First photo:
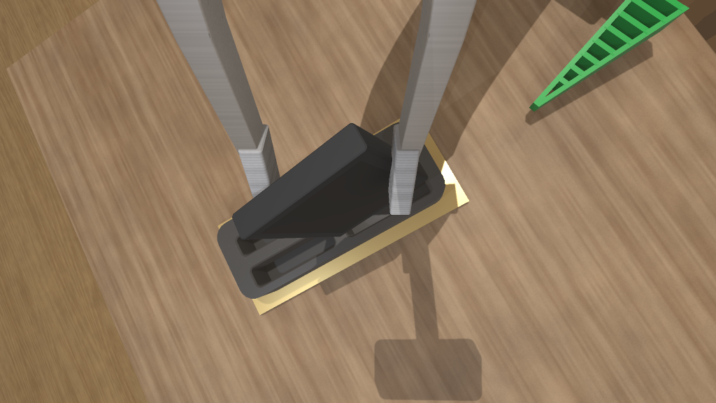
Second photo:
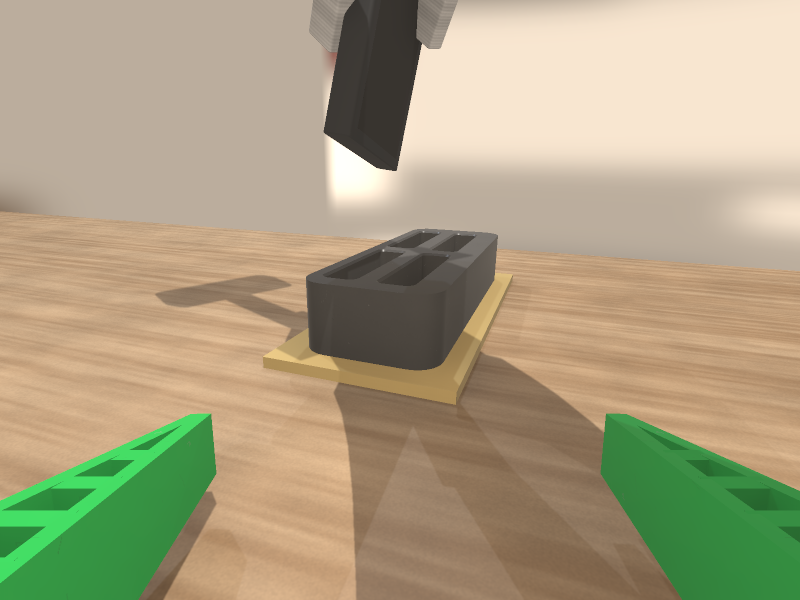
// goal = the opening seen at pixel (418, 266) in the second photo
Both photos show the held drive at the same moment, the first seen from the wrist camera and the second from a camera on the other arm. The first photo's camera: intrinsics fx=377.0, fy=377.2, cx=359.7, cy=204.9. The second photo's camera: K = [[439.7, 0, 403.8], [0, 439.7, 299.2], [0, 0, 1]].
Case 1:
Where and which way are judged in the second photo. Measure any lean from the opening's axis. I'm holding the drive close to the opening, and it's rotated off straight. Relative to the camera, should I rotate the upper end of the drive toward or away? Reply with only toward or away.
toward
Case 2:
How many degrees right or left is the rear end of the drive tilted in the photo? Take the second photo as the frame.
11° right.
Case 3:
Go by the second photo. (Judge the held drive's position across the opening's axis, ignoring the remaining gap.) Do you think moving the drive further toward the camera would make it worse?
No
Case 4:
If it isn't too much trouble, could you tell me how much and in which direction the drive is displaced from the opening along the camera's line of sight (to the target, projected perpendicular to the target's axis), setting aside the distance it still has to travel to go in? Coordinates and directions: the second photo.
9.1 mm away from the camera
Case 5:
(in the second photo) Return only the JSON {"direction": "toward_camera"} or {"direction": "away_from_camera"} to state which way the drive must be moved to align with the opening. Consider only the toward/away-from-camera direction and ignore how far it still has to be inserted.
{"direction": "toward_camera"}
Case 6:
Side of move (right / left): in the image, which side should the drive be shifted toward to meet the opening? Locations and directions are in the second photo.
Right
